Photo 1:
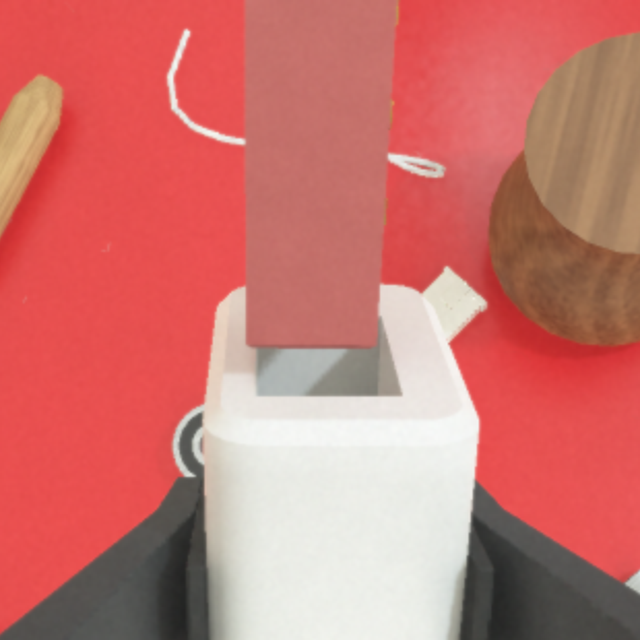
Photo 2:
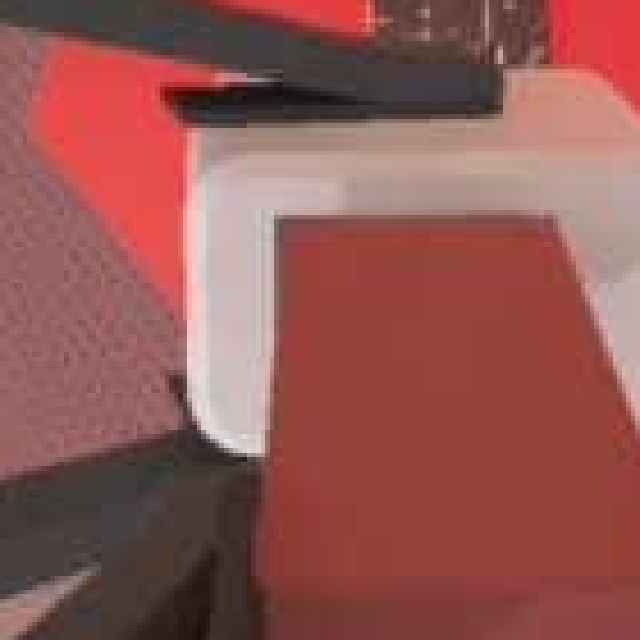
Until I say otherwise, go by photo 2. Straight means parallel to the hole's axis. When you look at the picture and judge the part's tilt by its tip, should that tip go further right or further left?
The tip should go further left.
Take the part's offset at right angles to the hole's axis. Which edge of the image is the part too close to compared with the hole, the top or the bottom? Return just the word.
top
